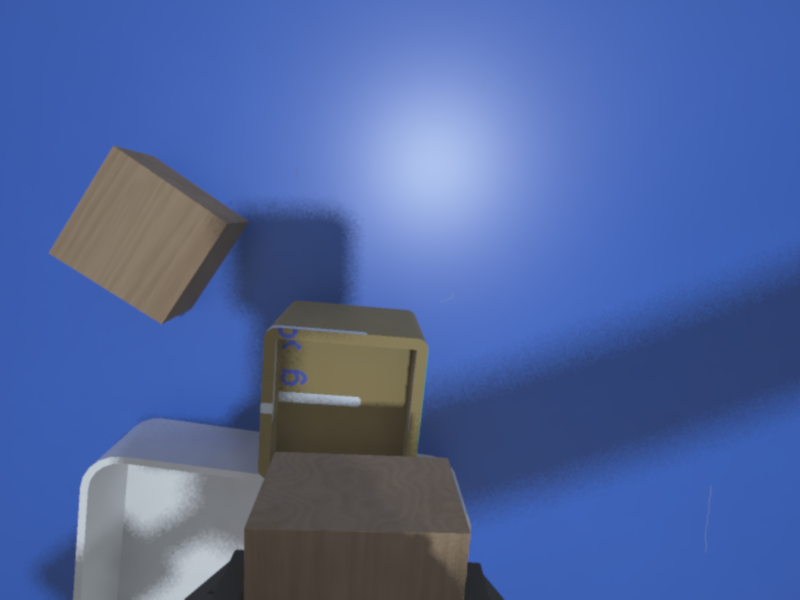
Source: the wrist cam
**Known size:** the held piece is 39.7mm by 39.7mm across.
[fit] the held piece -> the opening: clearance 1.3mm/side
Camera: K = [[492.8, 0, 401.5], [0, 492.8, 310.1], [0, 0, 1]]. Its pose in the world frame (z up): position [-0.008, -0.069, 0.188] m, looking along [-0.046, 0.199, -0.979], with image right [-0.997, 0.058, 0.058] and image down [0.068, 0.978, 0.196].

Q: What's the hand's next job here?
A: Shift the held piece 7.3 mm to the left and 14.0 mm toward the viewer. Then push it straight in.
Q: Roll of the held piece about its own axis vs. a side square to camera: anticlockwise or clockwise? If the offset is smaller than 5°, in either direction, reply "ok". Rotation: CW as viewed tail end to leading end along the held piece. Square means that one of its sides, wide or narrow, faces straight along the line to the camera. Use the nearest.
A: ok
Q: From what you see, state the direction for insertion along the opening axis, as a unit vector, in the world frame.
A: [0.00, 0.00, -1.00]
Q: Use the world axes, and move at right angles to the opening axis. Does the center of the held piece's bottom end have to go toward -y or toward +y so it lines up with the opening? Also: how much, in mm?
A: -y, 15.0 mm
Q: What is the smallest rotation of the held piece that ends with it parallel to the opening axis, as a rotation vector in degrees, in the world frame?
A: [0, 0, 0]
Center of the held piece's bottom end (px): (358, 531)
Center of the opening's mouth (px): (342, 410)
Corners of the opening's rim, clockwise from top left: (275, 338), (417, 350), (403, 477), (269, 469)
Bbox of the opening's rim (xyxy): [269, 338, 417, 477]
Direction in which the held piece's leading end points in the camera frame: [-0.06, -0.20, 0.98]
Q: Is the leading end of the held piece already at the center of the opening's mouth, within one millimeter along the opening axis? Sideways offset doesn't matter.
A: No
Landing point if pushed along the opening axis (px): (361, 454)
